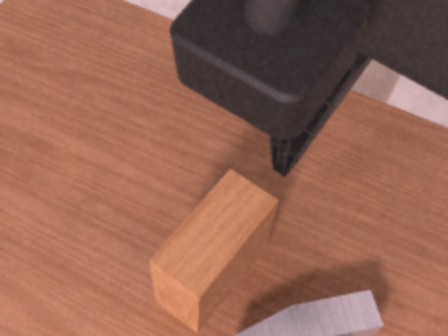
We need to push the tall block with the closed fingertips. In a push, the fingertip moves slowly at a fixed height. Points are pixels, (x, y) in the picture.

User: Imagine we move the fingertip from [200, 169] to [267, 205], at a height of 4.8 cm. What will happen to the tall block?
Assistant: It slides, and turns clockwise by about 40° (seen from above).
